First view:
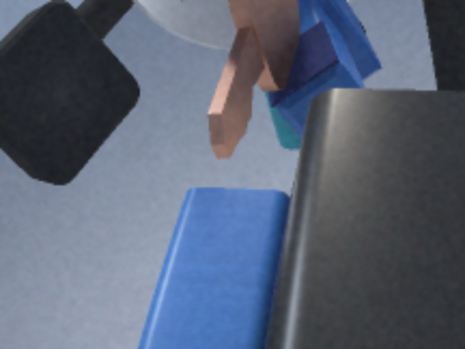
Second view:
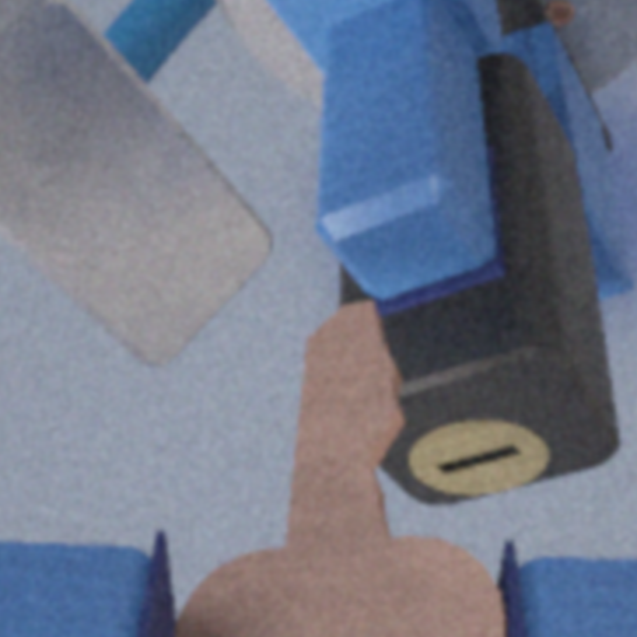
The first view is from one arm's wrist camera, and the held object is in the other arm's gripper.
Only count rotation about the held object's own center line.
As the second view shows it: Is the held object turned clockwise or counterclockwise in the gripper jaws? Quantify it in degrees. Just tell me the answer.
Counterclockwise, 21.1°
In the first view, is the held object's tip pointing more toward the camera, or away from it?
Toward
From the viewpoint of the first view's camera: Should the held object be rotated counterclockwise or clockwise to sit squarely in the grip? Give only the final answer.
Counterclockwise
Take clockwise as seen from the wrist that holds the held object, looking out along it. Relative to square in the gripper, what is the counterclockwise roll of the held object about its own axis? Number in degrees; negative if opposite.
+21.1
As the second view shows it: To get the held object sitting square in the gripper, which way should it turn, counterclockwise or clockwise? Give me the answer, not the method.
Clockwise
